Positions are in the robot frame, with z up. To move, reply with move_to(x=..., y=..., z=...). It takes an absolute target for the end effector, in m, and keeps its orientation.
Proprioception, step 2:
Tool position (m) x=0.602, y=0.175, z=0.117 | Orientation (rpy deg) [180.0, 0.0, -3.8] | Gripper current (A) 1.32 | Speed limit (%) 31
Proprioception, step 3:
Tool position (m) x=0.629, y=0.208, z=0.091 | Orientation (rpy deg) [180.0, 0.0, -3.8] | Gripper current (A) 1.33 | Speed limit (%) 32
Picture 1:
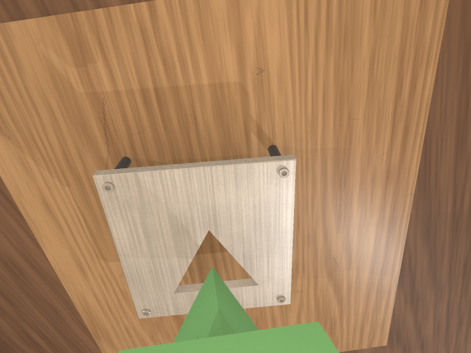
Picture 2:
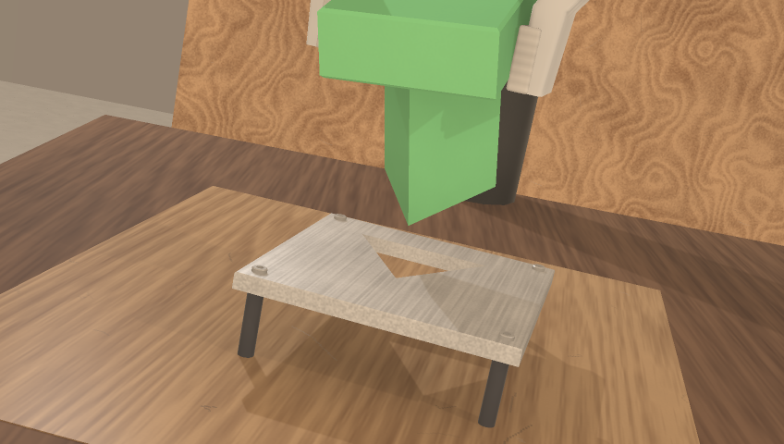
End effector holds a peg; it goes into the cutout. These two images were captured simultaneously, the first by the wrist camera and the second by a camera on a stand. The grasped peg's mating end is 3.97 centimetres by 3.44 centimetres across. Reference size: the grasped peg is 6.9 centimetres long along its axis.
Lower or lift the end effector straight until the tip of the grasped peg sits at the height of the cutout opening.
move_to(x=0.629, y=0.208, z=0.069)
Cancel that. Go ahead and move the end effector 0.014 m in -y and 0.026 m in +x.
move_to(x=0.655, y=0.194, z=0.091)
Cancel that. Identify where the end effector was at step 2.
x=0.602, y=0.175, z=0.117
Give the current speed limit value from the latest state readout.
32%
